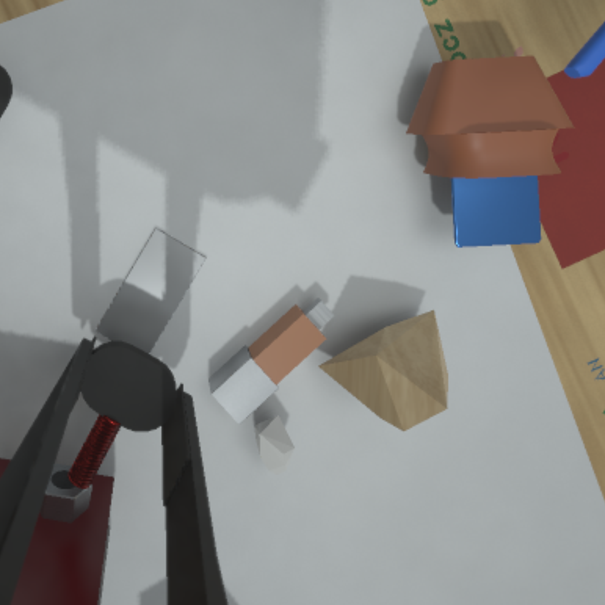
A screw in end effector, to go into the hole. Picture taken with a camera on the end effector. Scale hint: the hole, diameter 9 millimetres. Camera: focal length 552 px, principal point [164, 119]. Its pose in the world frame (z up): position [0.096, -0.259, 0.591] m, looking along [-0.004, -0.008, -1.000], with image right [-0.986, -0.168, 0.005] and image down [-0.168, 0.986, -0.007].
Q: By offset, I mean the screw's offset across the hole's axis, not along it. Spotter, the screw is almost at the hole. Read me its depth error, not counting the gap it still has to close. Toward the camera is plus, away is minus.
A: +3.0 mm
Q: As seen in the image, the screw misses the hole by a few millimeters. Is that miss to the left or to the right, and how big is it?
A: To the right, 4.1 mm
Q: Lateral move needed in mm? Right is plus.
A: -4.1 mm
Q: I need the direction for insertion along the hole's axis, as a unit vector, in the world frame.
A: [0.00, 1.00, 0.00]
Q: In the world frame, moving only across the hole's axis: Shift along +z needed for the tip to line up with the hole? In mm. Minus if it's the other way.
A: -2.8
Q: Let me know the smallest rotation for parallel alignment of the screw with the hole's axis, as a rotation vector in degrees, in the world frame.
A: [-1, 0, 19]
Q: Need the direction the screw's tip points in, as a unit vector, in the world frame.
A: [0.32, 0.95, 0.02]
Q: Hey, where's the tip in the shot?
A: [78, 479]
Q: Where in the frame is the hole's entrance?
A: [65, 479]
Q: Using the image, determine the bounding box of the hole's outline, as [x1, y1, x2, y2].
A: [51, 470, 79, 489]
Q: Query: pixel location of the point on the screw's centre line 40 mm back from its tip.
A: [139, 364]
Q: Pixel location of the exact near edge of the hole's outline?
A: [63, 489]
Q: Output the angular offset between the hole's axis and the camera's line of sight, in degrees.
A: 57°
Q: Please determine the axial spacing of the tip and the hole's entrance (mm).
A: 2.5 mm
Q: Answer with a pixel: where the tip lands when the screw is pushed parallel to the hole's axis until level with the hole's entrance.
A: [77, 487]
